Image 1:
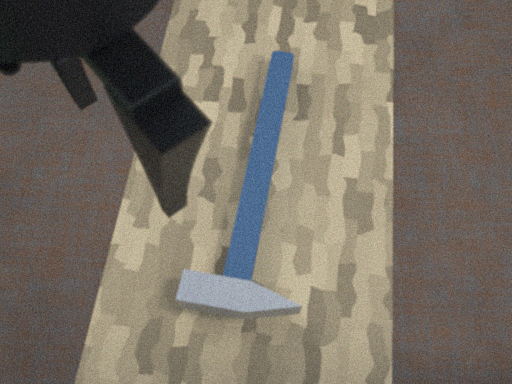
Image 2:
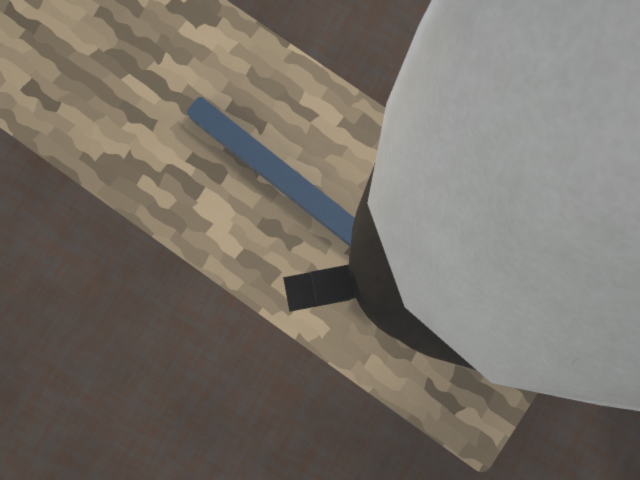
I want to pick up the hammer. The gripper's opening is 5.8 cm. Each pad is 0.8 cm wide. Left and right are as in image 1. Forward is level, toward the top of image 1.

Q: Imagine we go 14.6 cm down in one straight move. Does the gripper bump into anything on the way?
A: No.
